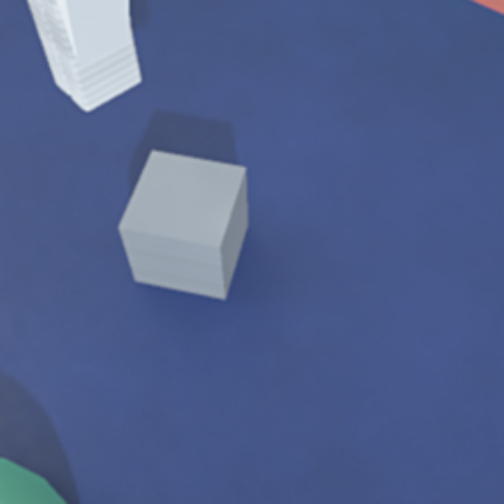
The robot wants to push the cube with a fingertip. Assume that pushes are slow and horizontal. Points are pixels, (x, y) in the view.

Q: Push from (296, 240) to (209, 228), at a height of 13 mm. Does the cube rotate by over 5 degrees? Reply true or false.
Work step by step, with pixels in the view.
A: In the view, it goes mostly left.
The center of mass is at (189, 225).
The push's line passes through the center of mass.
Pushing left, through the center of mass, slides it with almost no turn.
Answer: false
